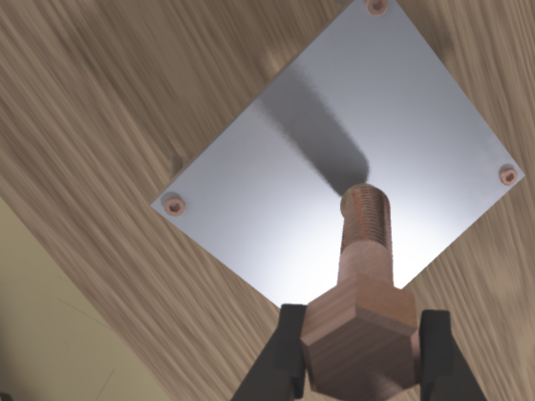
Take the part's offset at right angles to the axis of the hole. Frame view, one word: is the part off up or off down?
up
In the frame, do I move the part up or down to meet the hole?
down
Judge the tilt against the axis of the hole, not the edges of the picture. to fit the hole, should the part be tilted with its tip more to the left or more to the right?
left
